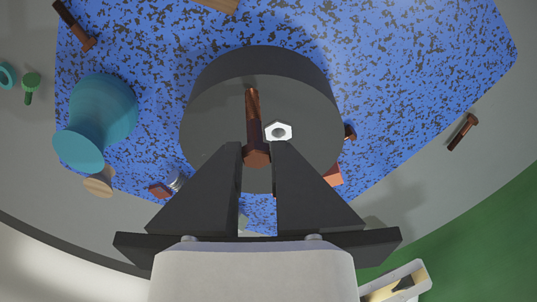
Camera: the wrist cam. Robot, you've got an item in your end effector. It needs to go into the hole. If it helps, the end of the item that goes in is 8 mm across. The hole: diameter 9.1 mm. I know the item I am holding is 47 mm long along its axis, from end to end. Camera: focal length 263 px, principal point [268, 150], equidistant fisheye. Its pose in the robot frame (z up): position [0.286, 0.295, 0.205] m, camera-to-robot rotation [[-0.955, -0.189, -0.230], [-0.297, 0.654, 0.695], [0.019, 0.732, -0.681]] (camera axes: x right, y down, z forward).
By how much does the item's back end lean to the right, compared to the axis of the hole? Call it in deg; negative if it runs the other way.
+4
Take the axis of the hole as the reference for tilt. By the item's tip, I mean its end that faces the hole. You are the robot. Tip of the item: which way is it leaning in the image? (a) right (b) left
b
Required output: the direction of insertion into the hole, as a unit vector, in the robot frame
[0.00, 0.00, -1.00]
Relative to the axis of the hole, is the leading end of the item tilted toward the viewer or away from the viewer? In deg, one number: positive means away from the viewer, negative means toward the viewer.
-4
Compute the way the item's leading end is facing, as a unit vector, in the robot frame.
[0.09, -0.05, -0.99]
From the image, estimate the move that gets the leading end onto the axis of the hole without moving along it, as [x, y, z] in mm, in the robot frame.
[-25.3, 27.3, 0.0]
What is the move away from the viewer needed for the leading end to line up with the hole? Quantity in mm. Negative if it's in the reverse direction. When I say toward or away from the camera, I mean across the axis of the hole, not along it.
+33.7
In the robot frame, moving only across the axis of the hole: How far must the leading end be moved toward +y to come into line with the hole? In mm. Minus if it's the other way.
+27.3
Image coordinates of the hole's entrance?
[278, 133]
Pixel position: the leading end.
[251, 92]
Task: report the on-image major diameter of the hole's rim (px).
14
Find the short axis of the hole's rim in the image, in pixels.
10
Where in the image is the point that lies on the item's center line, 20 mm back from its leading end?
[253, 117]
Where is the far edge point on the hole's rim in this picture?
[278, 138]
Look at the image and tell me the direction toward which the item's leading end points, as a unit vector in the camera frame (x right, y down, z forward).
[-0.09, -0.78, 0.62]
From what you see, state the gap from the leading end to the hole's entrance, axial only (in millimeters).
2.3
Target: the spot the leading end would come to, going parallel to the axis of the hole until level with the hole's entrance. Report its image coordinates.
[251, 90]
